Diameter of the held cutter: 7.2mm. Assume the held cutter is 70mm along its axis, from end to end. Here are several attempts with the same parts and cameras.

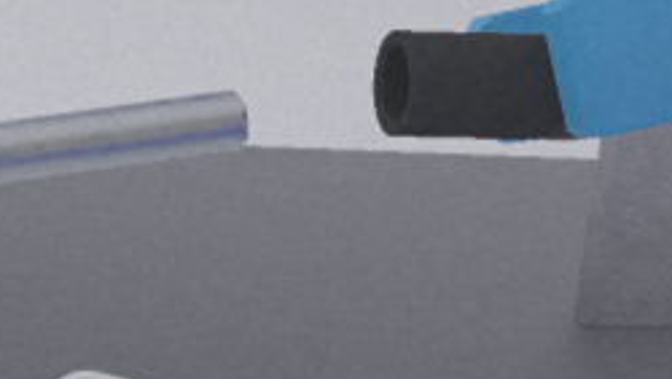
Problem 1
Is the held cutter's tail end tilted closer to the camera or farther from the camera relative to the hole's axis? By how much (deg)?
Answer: 0°
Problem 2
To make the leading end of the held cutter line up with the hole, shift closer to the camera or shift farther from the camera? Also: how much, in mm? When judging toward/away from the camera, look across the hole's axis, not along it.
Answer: 1 mm farther
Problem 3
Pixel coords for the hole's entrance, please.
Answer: [392, 83]
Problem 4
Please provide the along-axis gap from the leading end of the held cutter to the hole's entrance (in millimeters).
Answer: 19

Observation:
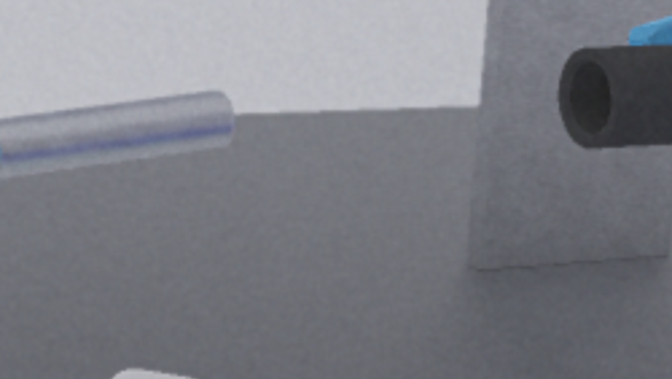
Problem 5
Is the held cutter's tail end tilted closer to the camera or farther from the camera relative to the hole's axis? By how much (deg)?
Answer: 5° closer
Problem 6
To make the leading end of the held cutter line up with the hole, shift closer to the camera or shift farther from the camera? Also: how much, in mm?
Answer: 3 mm closer
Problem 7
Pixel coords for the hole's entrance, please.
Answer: [587, 98]
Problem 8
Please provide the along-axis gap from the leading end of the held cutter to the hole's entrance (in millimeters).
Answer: 47

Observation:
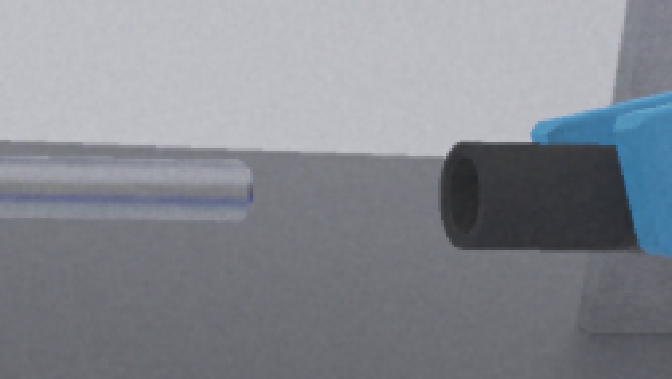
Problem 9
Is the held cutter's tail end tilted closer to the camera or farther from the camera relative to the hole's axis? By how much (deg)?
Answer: 0°
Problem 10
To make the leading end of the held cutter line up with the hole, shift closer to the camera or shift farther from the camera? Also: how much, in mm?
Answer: 0 mm
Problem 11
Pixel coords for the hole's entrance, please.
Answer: [461, 195]
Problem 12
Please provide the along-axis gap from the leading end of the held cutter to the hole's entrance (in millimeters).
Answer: 27

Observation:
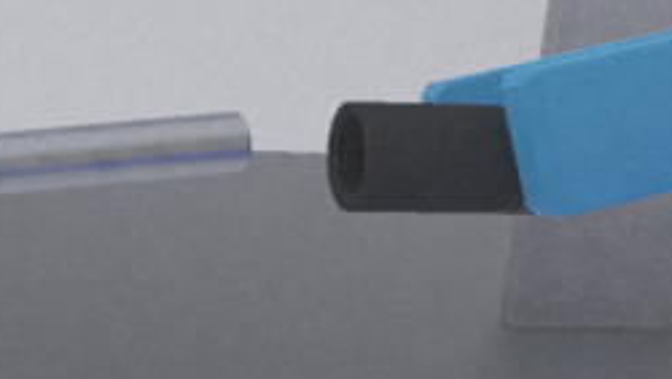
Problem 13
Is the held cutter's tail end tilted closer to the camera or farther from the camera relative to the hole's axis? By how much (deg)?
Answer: 3° farther
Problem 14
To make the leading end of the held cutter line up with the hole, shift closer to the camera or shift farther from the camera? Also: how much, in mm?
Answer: 4 mm closer
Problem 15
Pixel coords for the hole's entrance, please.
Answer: [347, 156]
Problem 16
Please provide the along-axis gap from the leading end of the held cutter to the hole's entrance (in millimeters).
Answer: 11

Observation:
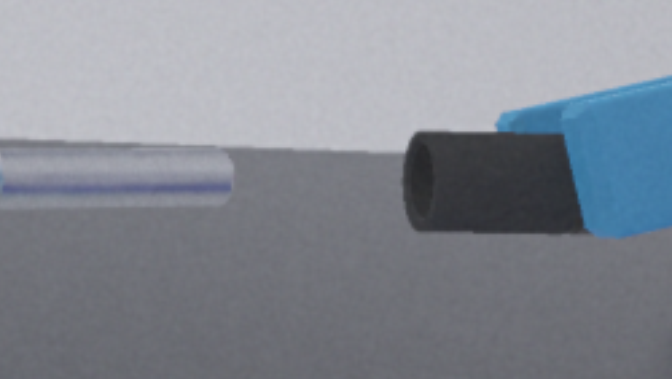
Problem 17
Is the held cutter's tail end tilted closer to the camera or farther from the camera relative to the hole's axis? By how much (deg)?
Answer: 15° closer
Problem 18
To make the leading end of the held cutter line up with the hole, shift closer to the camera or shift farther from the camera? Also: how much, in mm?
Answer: 2 mm farther
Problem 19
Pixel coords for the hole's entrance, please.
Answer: [419, 181]
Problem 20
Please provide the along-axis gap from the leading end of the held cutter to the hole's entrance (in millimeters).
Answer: 26

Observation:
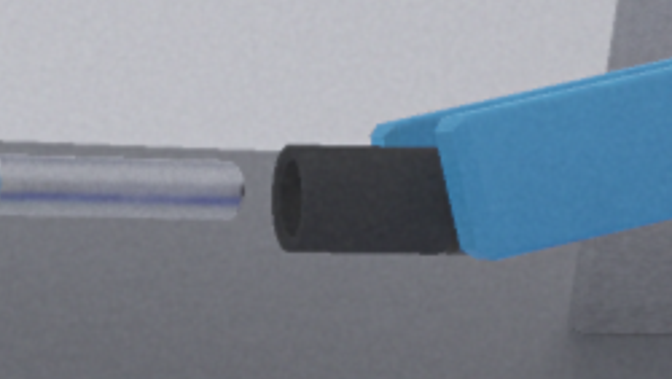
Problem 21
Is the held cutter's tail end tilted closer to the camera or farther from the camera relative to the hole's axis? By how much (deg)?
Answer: 7° closer
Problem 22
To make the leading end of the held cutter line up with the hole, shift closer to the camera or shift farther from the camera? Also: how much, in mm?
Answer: 5 mm closer
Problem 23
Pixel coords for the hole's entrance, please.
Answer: [287, 198]
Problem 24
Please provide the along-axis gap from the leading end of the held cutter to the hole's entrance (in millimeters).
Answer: 5

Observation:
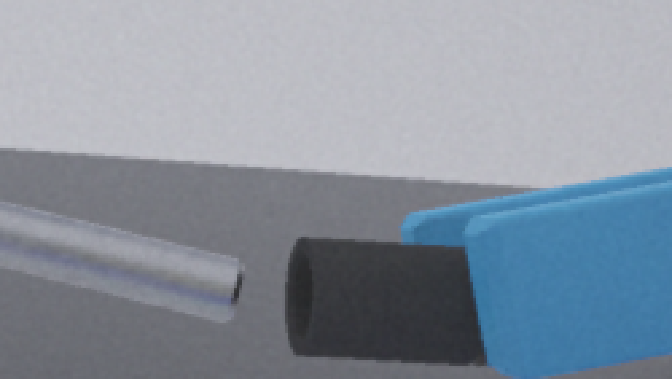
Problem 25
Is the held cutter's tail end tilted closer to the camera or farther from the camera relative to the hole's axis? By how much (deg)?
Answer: 9° farther
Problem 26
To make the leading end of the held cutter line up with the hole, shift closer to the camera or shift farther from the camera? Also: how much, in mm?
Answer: 2 mm closer
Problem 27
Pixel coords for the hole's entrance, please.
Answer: [299, 296]
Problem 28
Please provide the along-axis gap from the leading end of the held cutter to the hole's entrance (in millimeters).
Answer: 6

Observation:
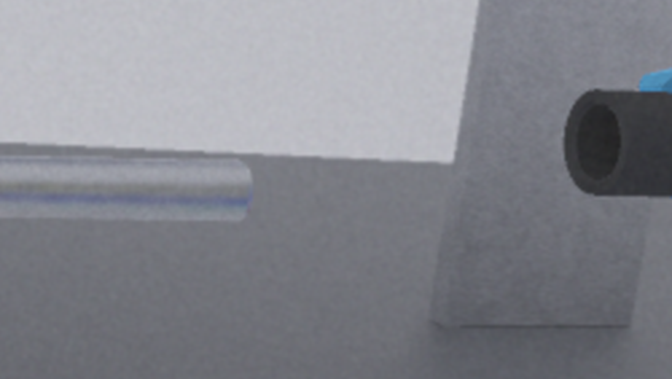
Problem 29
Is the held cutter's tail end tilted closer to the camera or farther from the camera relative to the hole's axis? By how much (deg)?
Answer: 5° farther
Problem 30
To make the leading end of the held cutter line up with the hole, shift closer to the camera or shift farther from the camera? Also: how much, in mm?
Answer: 3 mm closer
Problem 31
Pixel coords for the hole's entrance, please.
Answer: [594, 142]
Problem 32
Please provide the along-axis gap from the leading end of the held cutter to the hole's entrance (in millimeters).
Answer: 44
